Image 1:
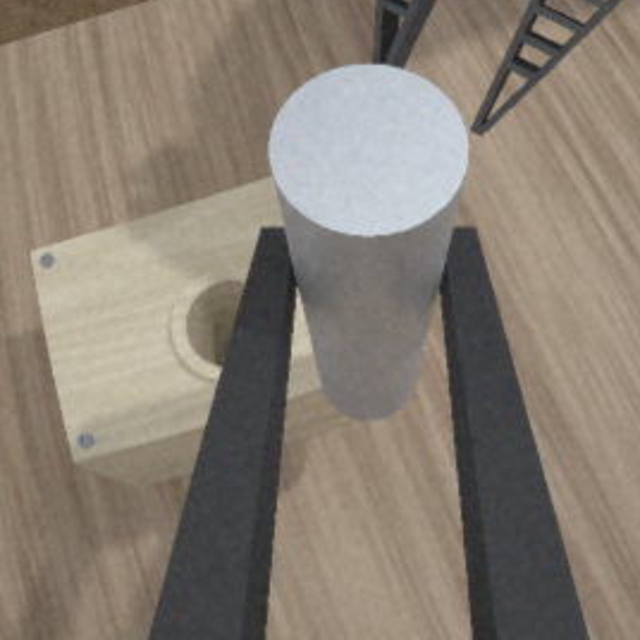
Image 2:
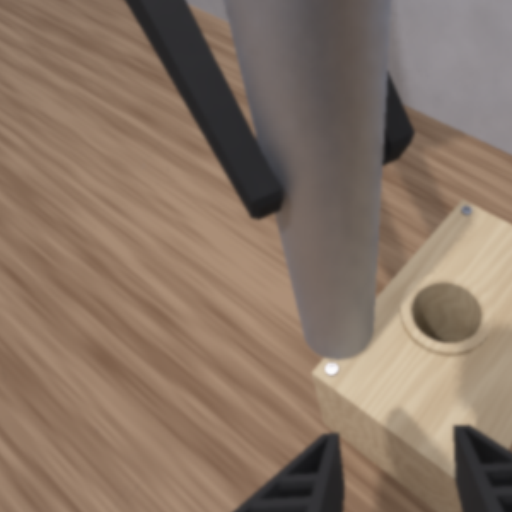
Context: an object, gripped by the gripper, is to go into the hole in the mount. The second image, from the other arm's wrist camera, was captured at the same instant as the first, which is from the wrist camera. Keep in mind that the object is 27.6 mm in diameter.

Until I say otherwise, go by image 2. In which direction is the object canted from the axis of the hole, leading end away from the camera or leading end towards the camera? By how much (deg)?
0 degrees

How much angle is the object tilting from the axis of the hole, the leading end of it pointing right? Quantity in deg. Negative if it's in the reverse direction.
0

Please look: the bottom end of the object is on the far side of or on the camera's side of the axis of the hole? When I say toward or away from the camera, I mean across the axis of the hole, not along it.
camera's side

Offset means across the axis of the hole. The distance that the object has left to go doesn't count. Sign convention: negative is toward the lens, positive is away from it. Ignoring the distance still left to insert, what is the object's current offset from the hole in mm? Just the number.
-14.5
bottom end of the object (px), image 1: (368, 374)
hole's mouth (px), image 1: (230, 322)
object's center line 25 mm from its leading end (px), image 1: (368, 351)
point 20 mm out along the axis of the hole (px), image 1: (219, 299)
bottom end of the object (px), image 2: (338, 327)
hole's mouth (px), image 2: (447, 310)
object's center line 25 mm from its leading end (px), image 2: (335, 292)
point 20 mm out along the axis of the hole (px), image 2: (456, 282)
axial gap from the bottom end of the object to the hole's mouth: 1.1 mm
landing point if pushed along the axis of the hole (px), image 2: (338, 328)
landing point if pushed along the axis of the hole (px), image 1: (368, 375)
